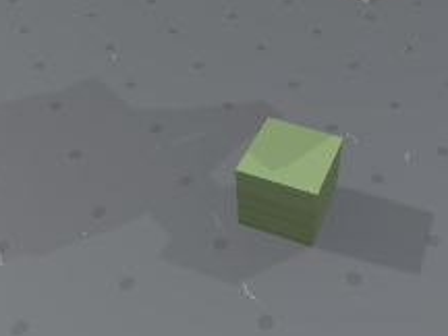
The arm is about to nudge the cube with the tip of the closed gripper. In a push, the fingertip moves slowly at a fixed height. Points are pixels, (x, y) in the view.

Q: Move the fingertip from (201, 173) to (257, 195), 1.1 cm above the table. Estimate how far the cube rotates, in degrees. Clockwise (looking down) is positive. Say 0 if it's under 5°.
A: -35
